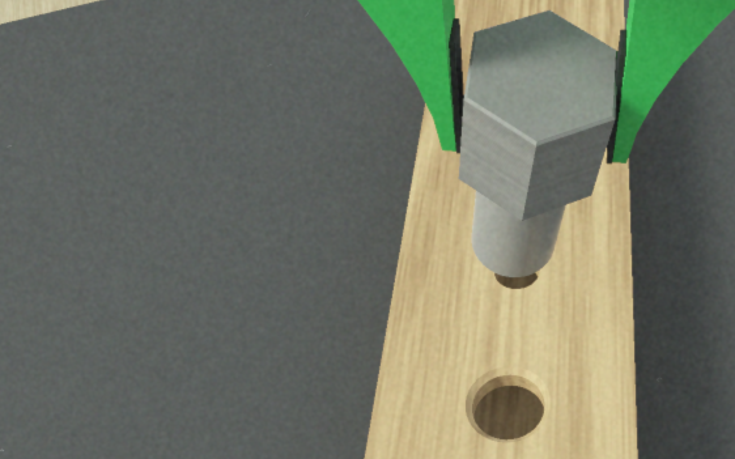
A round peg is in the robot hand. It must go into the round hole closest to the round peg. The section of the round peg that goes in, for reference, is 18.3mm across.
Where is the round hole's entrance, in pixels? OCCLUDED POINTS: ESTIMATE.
(507, 403)
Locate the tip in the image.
(513, 239)
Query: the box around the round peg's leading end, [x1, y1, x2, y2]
[471, 203, 555, 277]
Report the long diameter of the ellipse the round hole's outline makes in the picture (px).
73
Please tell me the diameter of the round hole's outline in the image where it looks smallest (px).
64
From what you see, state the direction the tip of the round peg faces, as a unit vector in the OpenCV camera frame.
[-0.11, 0.49, 0.87]
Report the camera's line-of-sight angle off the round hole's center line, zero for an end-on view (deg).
30
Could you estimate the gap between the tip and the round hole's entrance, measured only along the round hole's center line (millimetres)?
60.0
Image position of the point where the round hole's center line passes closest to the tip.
(490, 262)
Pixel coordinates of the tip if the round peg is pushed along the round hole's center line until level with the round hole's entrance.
(526, 382)
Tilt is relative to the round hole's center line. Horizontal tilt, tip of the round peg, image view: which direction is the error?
Left
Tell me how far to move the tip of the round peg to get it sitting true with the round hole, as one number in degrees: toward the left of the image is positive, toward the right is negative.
-7°
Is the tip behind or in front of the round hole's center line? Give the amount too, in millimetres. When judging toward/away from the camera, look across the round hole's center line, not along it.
5.7 mm behind
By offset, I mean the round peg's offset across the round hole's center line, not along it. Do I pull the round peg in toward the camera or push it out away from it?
Pull it in toward the camera, 5.7 mm.
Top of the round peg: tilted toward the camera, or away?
Toward
